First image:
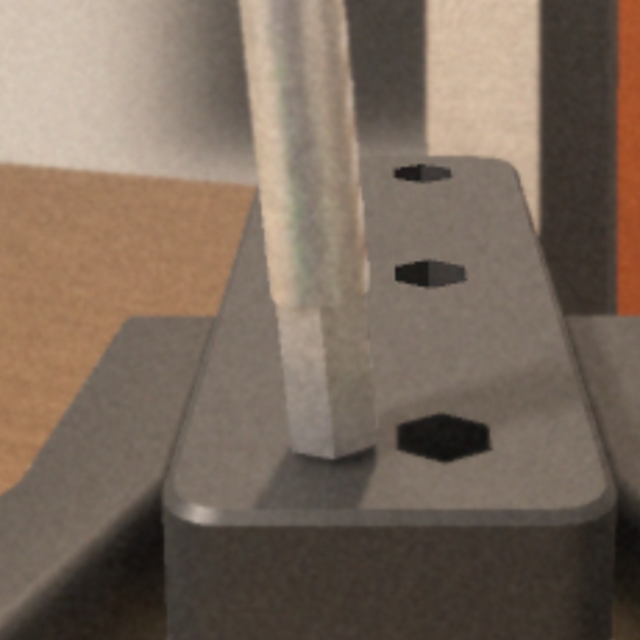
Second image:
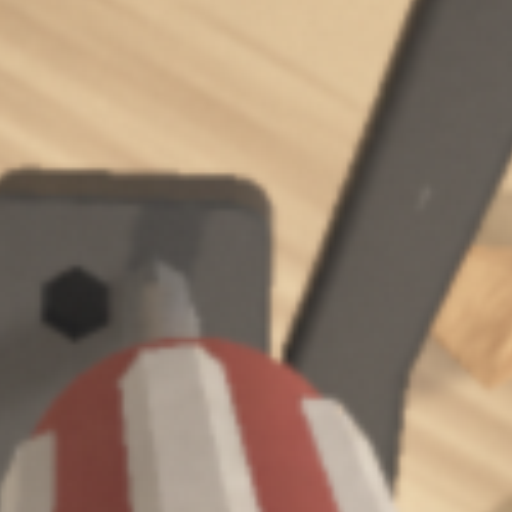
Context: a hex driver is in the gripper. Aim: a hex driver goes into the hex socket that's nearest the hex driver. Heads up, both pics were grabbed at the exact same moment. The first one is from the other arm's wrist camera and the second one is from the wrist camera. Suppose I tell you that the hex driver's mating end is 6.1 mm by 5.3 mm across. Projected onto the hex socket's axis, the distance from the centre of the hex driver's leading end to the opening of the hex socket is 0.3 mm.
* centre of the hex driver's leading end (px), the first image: (335, 442)
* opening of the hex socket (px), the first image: (443, 437)
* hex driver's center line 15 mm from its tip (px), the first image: (312, 211)
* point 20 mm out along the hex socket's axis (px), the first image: (445, 131)
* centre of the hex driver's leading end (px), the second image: (154, 292)
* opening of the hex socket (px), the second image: (76, 304)
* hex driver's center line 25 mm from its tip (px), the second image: (165, 363)
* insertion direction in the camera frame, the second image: [0.05, -0.14, 0.99]
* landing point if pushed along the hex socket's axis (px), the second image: (154, 291)
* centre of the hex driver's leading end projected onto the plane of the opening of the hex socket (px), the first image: (335, 447)
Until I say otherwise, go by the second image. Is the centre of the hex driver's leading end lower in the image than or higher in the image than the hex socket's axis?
higher
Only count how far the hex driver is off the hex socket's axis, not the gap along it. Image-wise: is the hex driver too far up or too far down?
Too far up
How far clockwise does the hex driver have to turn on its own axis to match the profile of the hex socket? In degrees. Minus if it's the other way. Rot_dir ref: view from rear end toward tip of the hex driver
2
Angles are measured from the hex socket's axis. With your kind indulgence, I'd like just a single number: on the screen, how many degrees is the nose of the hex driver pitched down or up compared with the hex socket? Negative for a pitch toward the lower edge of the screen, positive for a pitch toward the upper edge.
+2°
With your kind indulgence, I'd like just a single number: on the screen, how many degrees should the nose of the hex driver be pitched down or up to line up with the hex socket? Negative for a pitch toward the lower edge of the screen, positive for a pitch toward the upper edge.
-2°
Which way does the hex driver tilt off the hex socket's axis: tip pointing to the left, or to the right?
left
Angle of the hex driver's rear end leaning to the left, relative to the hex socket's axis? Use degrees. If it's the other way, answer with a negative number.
-5
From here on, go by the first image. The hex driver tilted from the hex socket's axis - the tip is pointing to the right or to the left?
right
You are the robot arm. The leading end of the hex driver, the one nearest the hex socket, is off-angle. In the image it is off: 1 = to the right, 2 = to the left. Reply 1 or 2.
1
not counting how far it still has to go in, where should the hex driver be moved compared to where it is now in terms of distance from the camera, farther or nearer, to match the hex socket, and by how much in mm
farther, 1.4 mm
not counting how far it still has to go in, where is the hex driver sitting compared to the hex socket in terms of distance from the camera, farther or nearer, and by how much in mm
nearer, 1.4 mm
